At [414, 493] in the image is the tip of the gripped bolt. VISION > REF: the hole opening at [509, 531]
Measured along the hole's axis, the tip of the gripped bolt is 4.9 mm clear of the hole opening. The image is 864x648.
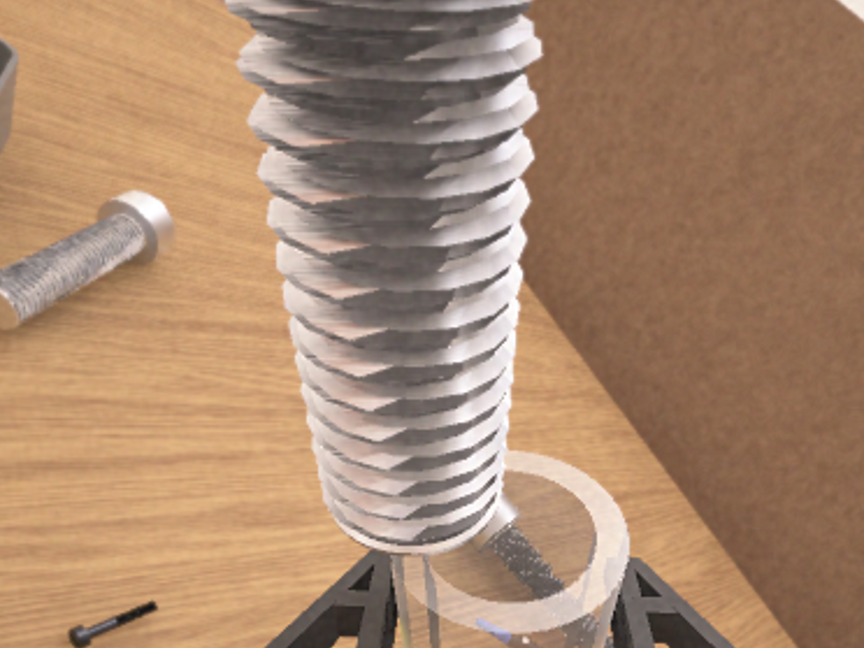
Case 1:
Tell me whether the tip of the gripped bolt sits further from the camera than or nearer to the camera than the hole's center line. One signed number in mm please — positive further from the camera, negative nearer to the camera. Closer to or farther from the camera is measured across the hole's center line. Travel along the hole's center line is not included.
+1.6
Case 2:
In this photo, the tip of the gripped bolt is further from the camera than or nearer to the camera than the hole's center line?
Further
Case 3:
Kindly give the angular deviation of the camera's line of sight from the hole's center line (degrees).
41°
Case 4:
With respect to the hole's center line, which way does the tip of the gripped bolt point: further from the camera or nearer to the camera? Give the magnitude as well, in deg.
0°
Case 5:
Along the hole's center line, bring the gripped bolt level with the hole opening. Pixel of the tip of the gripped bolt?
[417, 522]
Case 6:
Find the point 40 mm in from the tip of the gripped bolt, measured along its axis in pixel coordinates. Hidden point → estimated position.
[392, 78]
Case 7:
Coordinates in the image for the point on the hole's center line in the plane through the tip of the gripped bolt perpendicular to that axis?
[510, 502]
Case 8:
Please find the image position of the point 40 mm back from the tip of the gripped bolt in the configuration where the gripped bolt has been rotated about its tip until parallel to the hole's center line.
[376, 76]
